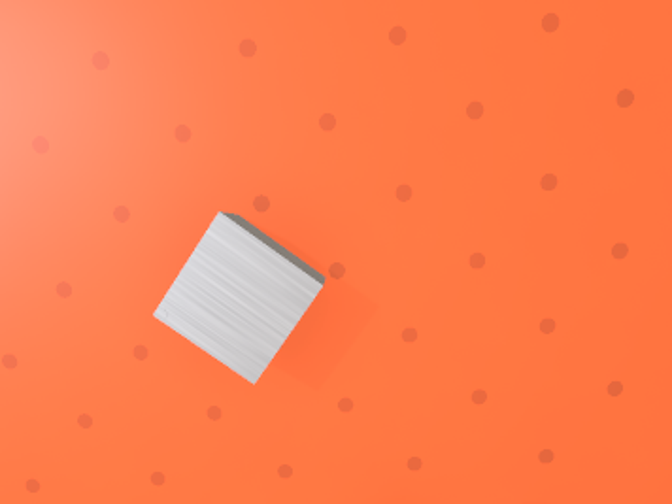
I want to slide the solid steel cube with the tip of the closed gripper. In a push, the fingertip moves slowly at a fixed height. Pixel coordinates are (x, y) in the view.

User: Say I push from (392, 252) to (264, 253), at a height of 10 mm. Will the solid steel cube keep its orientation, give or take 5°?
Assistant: No
